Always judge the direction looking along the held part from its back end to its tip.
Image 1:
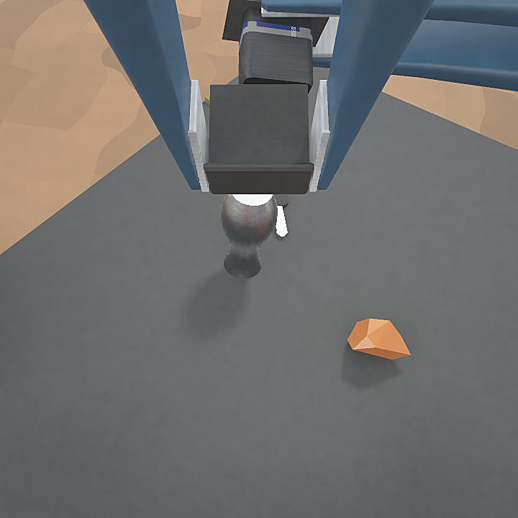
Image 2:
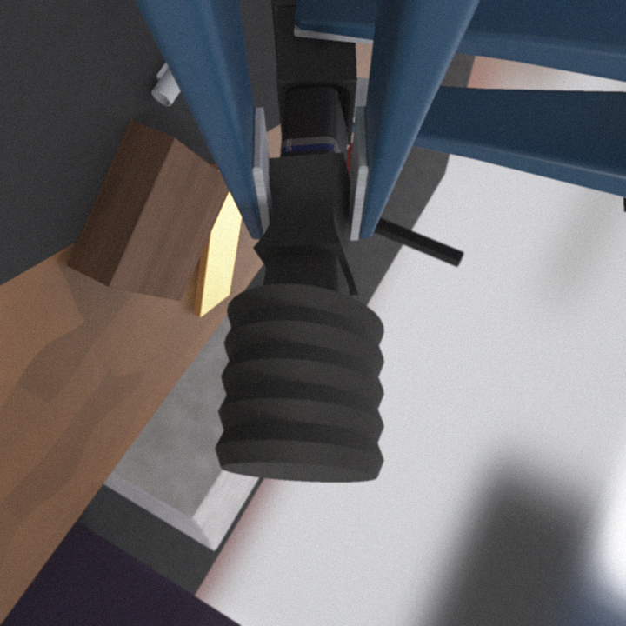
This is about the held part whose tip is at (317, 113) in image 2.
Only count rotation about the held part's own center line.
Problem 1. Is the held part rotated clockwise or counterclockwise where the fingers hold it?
Counterclockwise
